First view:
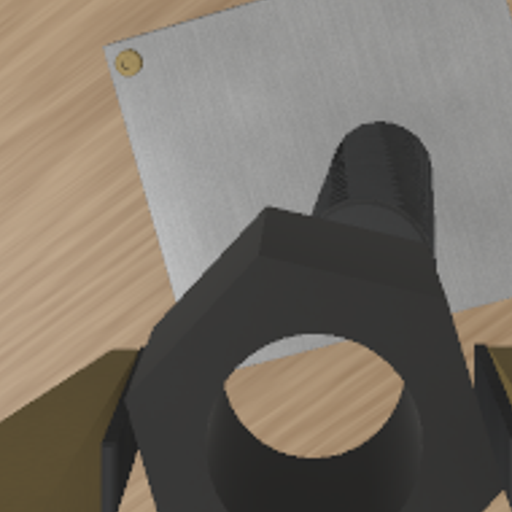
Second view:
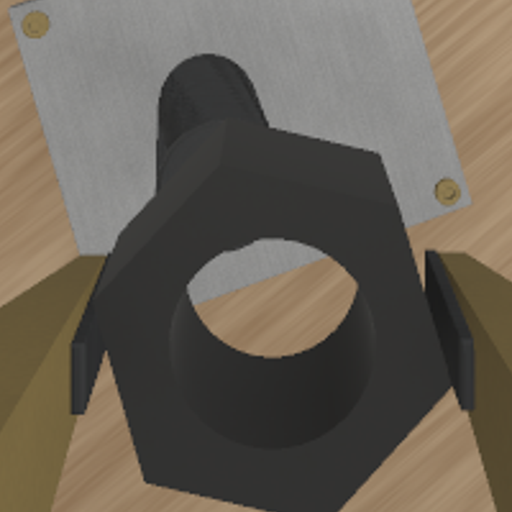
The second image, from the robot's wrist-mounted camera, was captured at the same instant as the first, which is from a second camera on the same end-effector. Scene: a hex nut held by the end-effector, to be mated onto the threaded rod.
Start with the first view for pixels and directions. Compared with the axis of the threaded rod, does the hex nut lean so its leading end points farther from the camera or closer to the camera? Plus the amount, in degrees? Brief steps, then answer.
Leading end at (314, 364)
20 mm back along its center line: (314, 442)
If it were straight, that would be at (294, 444)
The difference has a component of 6.7 px closer to the camera
At about 8.75 px/mm, that's 6.7 / 8.75 = 0.8 mm
Its tail end leans asin(0.8 / 20) = 2° that way, so its leading end points farther from the camera
=> farther, 2 degrees
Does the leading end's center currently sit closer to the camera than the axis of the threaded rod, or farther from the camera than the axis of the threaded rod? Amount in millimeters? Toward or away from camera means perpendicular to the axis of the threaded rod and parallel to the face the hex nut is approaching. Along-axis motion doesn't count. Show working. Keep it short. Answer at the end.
The first view: leading end at (314, 364), threaded rod at (366, 269)
The second view: leading end at (272, 268), threaded rod at (222, 188)
Let g be the gap along the axis, d the offset away from the first view's camera, and s the offset to the right in the first view
s ≈ -4.9 mm
In the first view it looks 13.0 mm out along the axis: 0.35 g + 0.94 d + 0.04 s = 13.0
In the second view it looks 11.8 mm out along the axis: 0.32 g - 0.88 d - 0.35 s = 11.8
Solving: g = 34.6 mm, d = 1.1 mm
=> farther, 1.1 mm
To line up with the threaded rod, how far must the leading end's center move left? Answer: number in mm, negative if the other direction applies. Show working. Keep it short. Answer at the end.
Leading end at (314, 364), threaded rod at (366, 269)
Gap along the axis ≈ 34.9 mm
Pushed straight on, it lands at (336, 269)
Its miss has a component of 29.0 px left
Scale that way ≈ 5.93 px/mm
Offset = 29.0 / 5.93 = 4.9 mm
=> -4.9
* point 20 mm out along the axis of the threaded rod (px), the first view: (358, 318)
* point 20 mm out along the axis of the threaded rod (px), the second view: (229, 231)
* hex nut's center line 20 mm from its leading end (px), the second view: (272, 342)
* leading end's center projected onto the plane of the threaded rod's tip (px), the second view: (250, 185)
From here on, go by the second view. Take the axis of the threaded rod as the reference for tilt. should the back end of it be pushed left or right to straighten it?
right
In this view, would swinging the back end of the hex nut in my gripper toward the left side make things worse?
Yes
